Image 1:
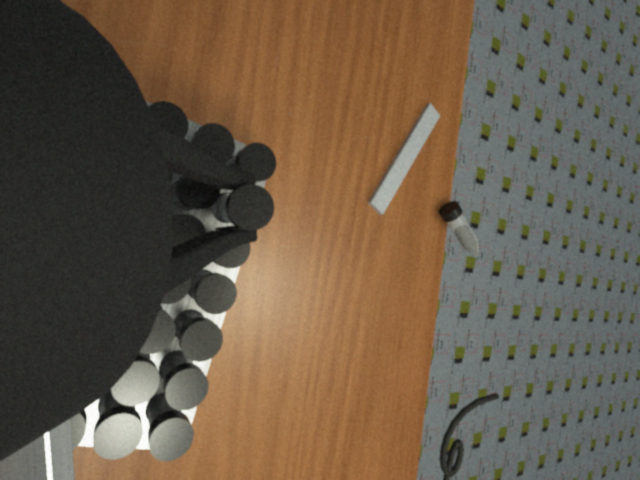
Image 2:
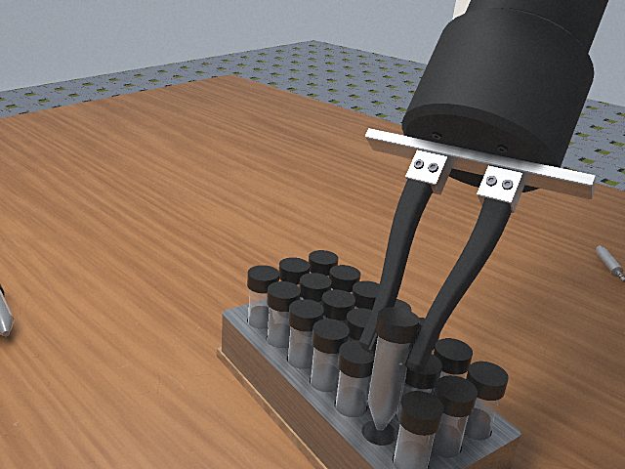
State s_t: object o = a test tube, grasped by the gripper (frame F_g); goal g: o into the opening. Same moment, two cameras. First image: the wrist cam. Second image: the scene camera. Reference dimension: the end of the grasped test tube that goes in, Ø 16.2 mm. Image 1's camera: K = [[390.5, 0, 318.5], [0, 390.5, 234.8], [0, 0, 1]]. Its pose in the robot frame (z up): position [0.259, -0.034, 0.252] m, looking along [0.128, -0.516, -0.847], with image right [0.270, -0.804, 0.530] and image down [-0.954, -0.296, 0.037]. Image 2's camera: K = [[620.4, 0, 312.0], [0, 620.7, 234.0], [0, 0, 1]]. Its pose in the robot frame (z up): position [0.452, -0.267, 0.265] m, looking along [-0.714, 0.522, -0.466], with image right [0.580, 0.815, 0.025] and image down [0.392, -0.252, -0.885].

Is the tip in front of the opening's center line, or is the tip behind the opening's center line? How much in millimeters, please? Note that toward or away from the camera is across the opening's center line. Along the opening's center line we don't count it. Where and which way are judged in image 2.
0.4 mm behind
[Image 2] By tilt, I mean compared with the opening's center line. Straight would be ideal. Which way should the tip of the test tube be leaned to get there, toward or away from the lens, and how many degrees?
Away from the lens, 6°
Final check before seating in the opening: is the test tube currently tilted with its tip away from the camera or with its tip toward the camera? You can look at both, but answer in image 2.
It is tilted with its tip 6° toward the camera.
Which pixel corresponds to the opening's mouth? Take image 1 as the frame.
[226, 207]
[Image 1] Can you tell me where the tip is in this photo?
[227, 208]
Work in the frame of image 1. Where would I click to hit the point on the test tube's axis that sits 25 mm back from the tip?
[235, 207]
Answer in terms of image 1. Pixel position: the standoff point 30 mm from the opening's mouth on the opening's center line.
[242, 205]
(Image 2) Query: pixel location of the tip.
[379, 428]
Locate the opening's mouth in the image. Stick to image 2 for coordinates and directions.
[379, 432]
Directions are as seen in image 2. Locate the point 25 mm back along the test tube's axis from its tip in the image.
[387, 385]
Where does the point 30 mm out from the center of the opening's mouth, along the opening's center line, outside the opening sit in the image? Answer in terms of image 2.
[387, 384]
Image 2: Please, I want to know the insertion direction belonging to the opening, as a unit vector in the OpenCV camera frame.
[-0.08, 0.90, 0.43]
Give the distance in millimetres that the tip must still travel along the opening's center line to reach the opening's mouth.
2.6 mm
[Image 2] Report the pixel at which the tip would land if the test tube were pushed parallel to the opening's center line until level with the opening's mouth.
[379, 432]
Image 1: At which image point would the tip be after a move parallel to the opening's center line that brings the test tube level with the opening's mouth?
[225, 208]
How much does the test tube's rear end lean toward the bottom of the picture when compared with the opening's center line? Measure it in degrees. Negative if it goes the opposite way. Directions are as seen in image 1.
+1
